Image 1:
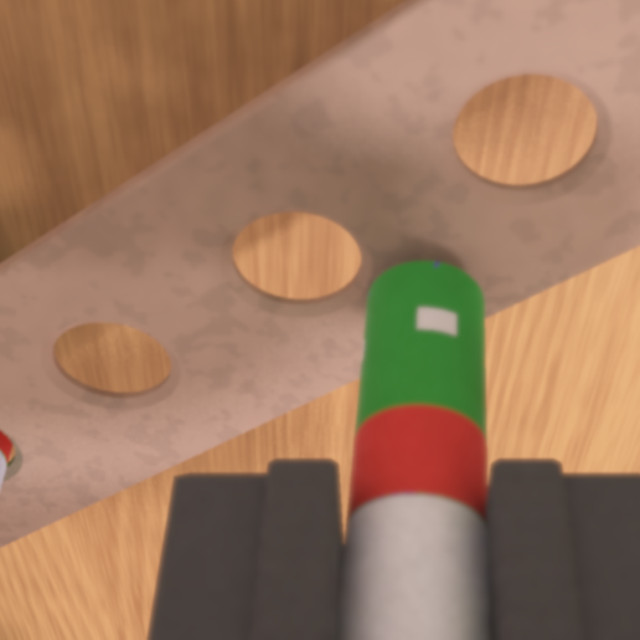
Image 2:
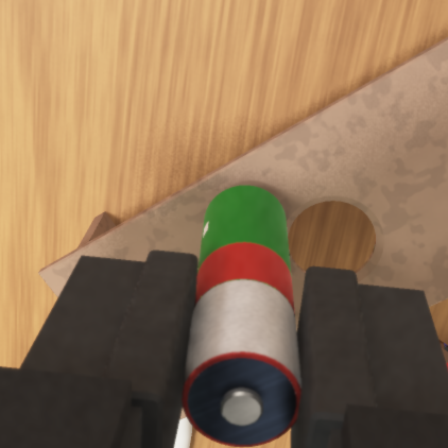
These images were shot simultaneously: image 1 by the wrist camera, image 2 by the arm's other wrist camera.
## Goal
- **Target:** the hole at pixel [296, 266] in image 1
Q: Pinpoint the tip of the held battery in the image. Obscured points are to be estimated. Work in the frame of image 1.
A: (425, 301)
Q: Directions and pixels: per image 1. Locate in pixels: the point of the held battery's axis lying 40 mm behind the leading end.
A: (414, 599)
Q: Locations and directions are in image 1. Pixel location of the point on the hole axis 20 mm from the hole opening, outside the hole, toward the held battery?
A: (284, 396)
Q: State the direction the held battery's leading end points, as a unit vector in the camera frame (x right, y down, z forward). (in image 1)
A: [0.05, -0.71, 0.70]
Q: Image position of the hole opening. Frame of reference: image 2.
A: (331, 244)
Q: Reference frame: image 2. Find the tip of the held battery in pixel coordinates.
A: (245, 222)
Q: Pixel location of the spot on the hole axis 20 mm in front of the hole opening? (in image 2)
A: (337, 299)
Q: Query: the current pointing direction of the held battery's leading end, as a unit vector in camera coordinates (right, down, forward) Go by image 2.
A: [0.03, -0.51, 0.86]
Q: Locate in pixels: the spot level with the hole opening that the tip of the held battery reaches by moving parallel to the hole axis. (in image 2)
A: (245, 217)
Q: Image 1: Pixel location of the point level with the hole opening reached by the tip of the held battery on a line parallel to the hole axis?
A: (425, 286)
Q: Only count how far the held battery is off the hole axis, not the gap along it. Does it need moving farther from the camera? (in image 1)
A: No.
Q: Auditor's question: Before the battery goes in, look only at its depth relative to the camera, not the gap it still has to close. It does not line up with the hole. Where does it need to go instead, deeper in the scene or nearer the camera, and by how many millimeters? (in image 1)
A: Nearer the camera, 2.9 mm
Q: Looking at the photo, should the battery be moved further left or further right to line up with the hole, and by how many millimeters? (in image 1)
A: Further left, 15.8 mm
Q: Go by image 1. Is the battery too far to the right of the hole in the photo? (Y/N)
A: Y
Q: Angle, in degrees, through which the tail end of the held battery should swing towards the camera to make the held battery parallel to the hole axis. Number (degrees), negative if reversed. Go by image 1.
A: -1.0
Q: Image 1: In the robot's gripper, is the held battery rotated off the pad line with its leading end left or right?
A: right
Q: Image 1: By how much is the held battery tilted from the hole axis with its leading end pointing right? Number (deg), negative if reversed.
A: 2.9
